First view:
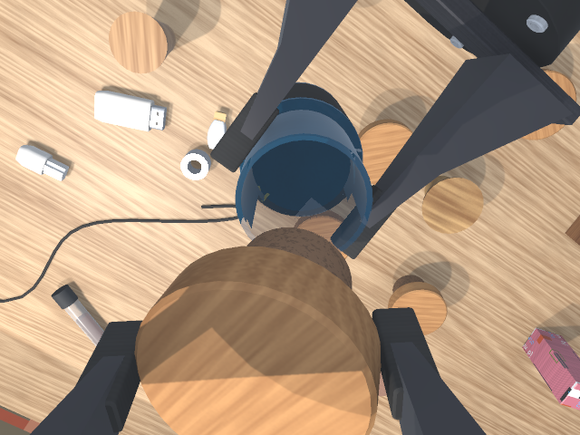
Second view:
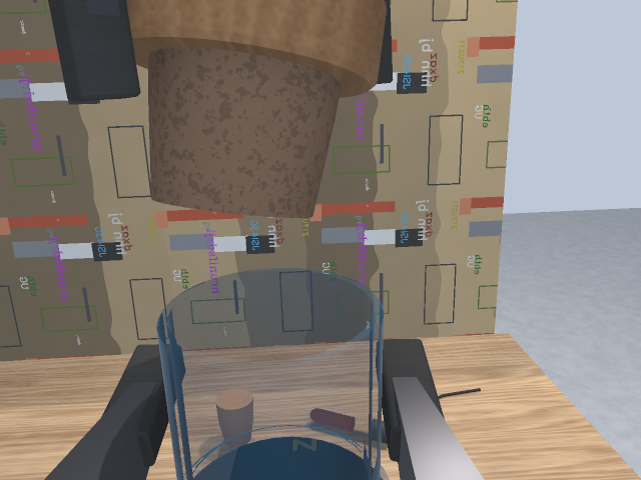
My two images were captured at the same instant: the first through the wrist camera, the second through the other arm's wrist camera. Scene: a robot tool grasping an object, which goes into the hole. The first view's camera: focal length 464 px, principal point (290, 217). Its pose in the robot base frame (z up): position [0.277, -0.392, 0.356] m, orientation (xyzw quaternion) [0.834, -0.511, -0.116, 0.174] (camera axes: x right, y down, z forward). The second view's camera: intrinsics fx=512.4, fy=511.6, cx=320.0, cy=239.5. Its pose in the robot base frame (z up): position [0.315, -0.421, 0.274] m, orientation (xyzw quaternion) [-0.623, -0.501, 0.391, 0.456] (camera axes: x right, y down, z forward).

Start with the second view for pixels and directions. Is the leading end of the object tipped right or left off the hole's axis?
left

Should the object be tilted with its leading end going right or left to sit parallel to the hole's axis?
right

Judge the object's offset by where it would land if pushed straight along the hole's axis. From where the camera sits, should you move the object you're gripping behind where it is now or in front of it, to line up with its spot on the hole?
In front

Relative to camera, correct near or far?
Near

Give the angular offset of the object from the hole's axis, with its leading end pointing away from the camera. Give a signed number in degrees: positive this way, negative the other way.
-10

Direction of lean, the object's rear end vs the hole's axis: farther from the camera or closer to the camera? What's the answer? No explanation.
farther
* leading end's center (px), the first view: (294, 278)
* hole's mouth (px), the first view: (303, 202)
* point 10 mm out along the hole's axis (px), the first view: (304, 216)
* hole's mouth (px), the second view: (272, 307)
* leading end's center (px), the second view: (234, 206)
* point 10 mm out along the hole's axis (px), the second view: (269, 251)
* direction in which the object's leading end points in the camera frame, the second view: [-0.12, 0.99, 0.12]
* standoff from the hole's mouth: 0.0140 m
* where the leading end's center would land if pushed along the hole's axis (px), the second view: (239, 276)
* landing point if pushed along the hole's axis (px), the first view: (294, 254)
